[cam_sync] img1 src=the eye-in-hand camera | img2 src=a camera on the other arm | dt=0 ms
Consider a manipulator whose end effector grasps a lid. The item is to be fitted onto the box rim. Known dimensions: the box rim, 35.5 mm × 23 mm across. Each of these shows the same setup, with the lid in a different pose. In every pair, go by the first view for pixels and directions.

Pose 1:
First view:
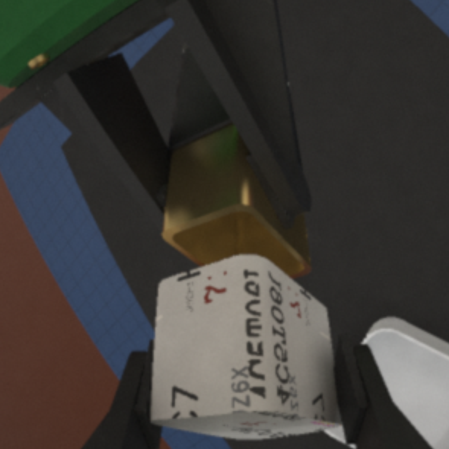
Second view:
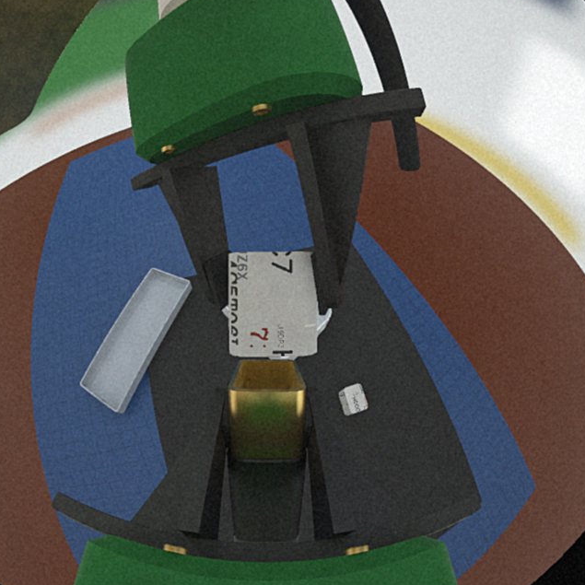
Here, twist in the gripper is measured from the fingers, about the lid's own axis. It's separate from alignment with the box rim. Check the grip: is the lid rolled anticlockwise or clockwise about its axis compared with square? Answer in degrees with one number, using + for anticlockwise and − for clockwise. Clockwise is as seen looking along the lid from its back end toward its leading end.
+30

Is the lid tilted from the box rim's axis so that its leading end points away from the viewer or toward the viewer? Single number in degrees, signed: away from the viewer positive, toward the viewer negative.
0

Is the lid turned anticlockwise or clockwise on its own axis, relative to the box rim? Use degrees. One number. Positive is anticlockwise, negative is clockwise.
+1

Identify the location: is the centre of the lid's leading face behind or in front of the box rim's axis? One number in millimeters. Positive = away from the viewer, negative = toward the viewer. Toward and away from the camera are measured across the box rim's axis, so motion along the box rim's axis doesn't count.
+5.6

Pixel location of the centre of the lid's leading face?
[248, 301]

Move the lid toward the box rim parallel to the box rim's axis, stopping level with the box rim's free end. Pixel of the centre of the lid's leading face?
[247, 266]

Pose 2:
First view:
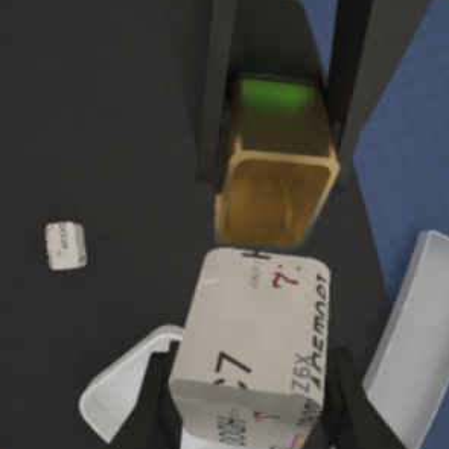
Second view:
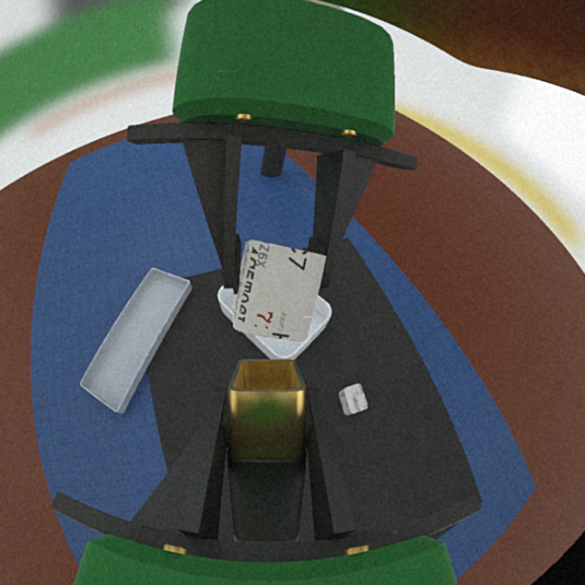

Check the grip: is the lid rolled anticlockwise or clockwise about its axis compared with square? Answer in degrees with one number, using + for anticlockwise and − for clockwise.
-2

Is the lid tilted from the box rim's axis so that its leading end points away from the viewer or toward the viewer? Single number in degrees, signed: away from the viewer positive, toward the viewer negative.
+10

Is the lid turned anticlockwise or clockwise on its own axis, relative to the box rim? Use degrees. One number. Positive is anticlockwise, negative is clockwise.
+9

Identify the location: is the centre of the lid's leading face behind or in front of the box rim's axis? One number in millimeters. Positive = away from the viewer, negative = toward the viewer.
+17.2

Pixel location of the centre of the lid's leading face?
[263, 304]

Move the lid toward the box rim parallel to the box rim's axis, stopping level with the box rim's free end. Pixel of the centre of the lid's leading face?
[260, 249]
